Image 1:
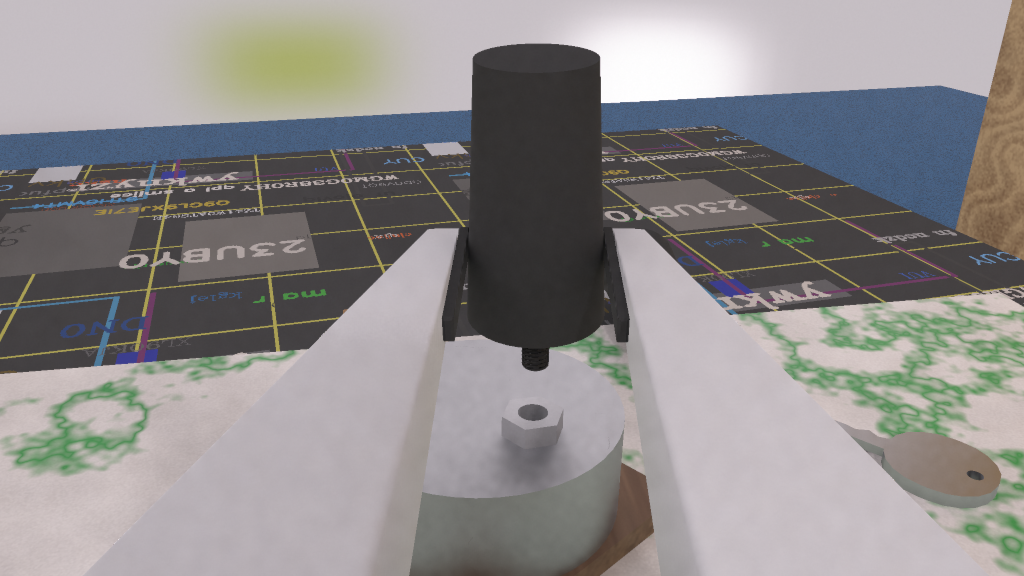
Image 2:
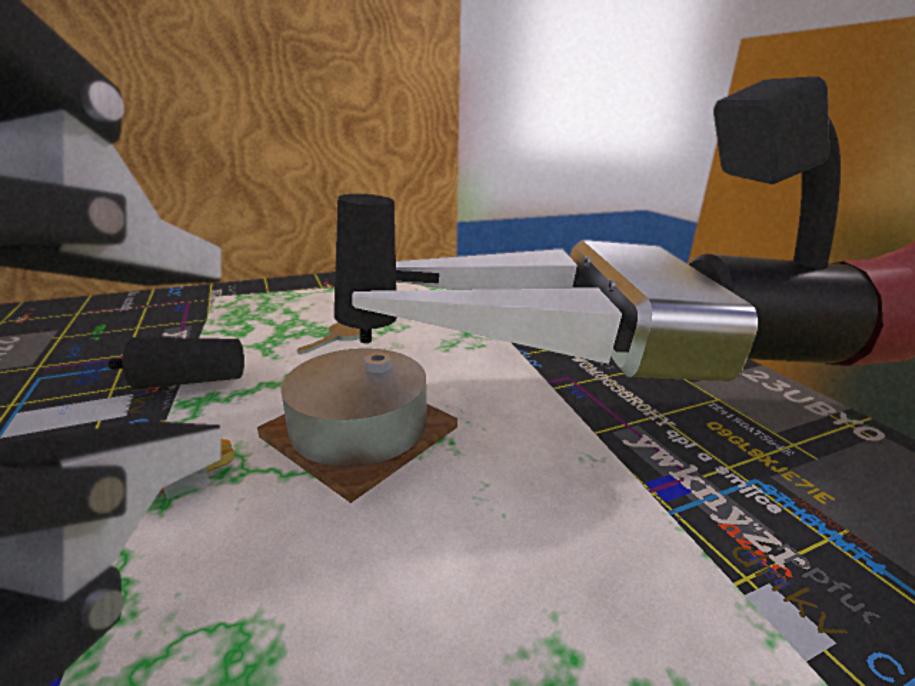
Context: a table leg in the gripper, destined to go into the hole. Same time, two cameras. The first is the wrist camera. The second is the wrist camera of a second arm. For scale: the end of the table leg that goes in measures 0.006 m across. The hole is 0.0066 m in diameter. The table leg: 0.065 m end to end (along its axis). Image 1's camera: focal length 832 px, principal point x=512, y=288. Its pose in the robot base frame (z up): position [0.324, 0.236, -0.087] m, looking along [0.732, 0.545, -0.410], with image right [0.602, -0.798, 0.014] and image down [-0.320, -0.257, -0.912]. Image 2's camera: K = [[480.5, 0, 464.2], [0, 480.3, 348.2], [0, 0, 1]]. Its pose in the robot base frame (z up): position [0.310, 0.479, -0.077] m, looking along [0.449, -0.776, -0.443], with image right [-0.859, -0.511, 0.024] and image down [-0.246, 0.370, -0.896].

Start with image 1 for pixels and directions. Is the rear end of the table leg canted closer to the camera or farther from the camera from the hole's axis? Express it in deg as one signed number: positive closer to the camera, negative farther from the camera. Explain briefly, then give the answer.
If it were straight, the table leg would be seen about 61° from end-on
It's seen about 56° from end-on
Its rear end leans 61 - 56 = 5° closer to the camera, so its bottom points farther from the camera
Final answer: 5
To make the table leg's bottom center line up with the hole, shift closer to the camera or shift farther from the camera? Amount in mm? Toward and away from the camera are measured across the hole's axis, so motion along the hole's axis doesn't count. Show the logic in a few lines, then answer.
Image 1: bottom at x=535, y=364, hole at x=532, y=412
Image 2: bottom at x=365, y=341, hole at x=377, y=358
Let g be the gap along the axis, d the offset away from image 1's camera, and s the offset to the right in image 1
s ≈ 0.2 mm
In image 1 it looks 10.3 mm out along the axis: 0.84 g + 0.54 d = 10.3
In image 2 it looks -5.0 mm across the axis (right is positive): -0.99 d + 0.12 s = -5.0
Solving: g = 9.0 mm, d = 5.1 mm
Final answer: Closer, 5.1 mm
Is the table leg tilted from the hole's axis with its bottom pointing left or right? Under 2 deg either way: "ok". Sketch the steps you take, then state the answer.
Bottom at x=535, y=364
50 mm back along its center line: x=536, y=140
If it were straight, that would be at x=542, y=135
The difference has a component of 5.7 px left
At about 5.29 px/mm, that's 5.7 / 5.29 = 1.1 mm
Its rear end leans asin(1.1 / 50) = 1° that way, so its bottom points right
Final answer: ok
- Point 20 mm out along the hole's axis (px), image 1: x=535, y=329
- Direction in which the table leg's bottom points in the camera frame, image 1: [0.01, 0.88, 0.47]
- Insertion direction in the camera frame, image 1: [-0.01, 0.91, 0.41]
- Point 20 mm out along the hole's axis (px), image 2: x=375, y=319
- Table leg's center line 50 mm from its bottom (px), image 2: x=366, y=236
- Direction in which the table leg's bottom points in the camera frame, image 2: [-0.10, 0.88, 0.46]
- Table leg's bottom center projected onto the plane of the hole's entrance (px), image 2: x=367, y=357
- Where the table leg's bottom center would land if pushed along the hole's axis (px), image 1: x=534, y=399
